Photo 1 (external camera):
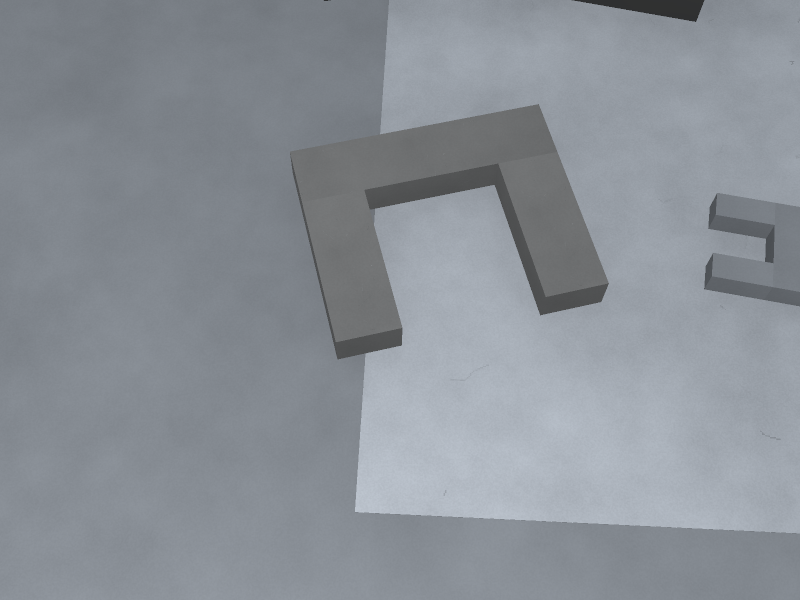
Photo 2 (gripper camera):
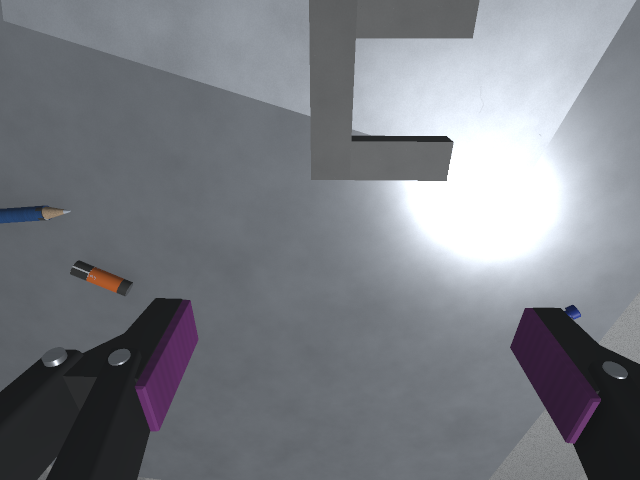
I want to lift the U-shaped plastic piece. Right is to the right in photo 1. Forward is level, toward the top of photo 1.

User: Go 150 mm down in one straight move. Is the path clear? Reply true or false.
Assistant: true
